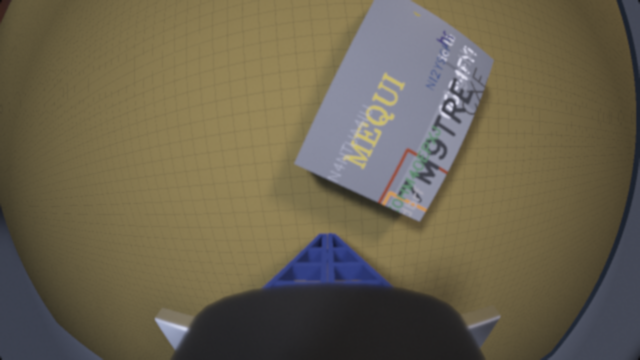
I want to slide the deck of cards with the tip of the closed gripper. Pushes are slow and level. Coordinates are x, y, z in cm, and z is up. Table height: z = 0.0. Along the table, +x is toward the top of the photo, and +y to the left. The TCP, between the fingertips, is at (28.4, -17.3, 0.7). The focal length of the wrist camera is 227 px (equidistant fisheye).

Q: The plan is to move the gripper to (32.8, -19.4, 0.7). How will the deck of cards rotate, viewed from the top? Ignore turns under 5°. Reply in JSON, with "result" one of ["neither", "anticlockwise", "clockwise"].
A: {"result": "neither"}

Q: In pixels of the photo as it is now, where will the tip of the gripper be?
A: (373, 156)

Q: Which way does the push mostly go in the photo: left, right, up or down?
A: up

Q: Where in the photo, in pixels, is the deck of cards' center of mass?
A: (402, 102)
